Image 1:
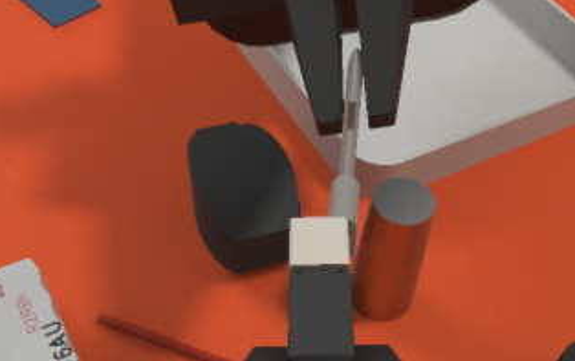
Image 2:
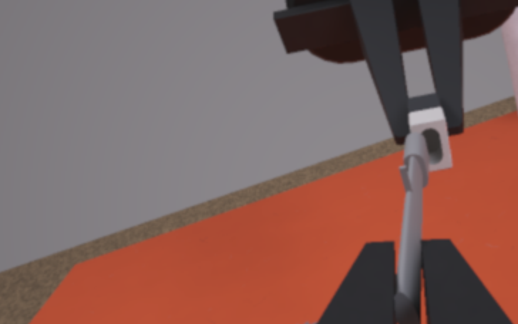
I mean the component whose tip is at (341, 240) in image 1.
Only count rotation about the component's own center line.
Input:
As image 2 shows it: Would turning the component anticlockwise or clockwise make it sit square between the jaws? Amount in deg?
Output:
10.9° clockwise
